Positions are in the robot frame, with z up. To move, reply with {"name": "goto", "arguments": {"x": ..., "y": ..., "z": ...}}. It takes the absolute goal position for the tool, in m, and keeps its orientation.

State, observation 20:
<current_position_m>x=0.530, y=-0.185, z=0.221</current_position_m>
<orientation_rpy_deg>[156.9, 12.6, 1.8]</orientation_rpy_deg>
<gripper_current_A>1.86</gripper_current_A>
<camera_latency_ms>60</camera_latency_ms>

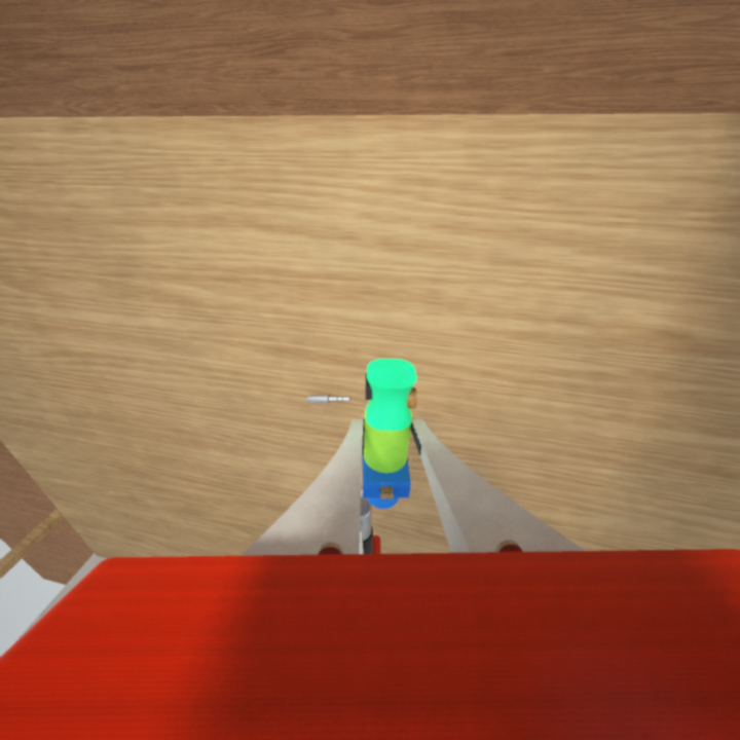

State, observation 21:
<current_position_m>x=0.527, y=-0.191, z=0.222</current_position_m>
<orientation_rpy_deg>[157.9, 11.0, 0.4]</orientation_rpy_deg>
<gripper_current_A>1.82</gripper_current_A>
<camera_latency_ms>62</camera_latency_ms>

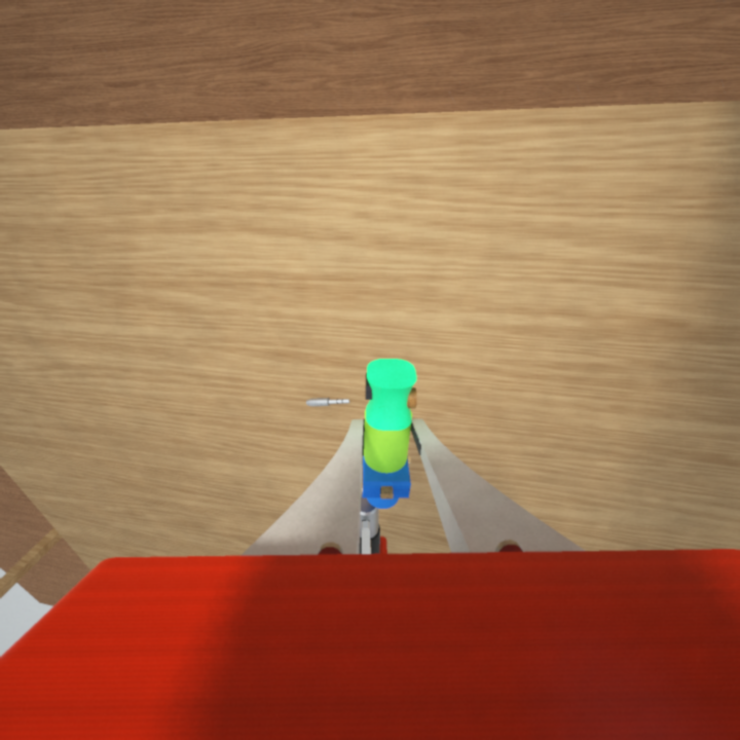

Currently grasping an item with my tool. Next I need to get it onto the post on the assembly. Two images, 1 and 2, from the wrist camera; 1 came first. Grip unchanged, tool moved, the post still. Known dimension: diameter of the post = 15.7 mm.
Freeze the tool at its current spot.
{"name": "goto", "arguments": {"x": 0.527, "y": -0.191, "z": 0.222}}
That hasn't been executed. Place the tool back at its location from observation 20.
{"name": "goto", "arguments": {"x": 0.530, "y": -0.185, "z": 0.221}}
